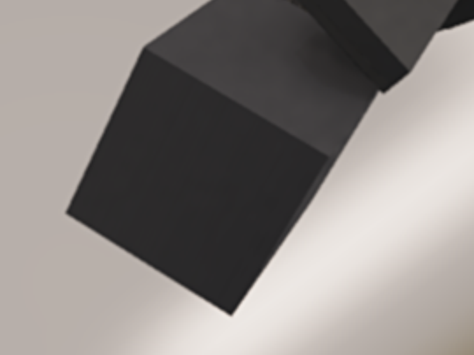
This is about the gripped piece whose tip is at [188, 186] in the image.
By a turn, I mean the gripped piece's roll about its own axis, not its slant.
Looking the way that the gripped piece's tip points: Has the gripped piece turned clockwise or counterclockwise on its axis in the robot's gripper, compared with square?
Clockwise

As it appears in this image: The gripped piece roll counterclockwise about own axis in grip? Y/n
Yes

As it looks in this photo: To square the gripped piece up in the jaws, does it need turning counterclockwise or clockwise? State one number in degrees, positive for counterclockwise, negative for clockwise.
-18

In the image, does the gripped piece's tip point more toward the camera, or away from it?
Toward

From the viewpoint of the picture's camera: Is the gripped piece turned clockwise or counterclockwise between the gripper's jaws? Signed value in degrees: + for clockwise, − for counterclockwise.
-18
